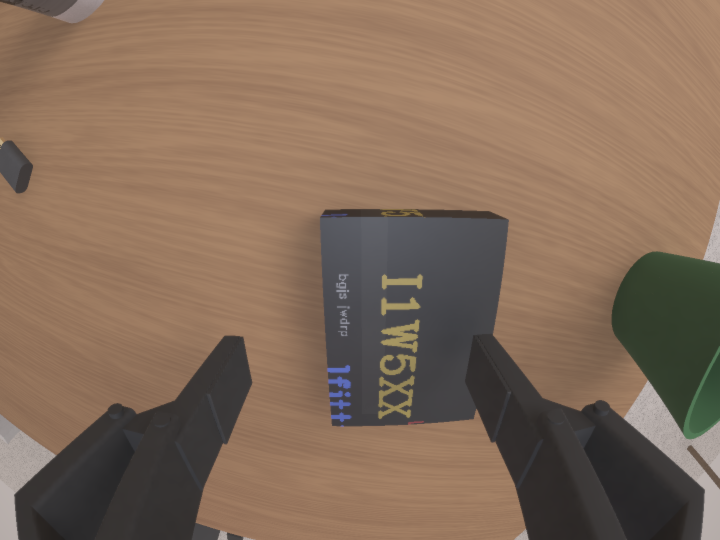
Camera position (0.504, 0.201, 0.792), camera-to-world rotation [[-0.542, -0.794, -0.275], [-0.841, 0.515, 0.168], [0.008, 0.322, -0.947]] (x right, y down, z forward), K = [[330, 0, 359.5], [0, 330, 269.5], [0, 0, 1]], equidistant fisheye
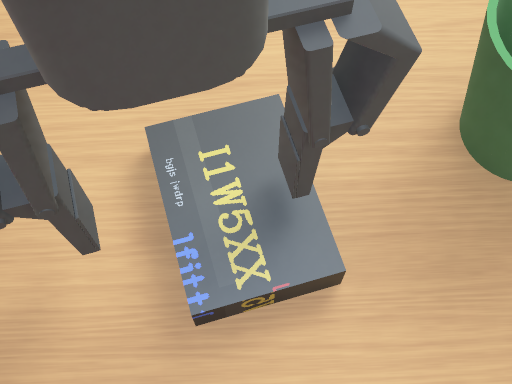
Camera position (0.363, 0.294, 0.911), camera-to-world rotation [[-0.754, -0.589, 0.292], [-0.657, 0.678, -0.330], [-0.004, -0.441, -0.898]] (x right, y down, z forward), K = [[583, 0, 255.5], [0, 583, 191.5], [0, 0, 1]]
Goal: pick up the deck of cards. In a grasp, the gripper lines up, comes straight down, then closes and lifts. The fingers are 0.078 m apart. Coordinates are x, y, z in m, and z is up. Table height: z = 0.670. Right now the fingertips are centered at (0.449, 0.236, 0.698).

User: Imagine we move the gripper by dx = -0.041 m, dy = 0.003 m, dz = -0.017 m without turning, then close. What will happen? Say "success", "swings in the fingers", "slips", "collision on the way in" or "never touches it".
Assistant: success

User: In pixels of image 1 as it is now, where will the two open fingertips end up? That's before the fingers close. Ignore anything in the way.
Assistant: (314, 406) and (484, 399)
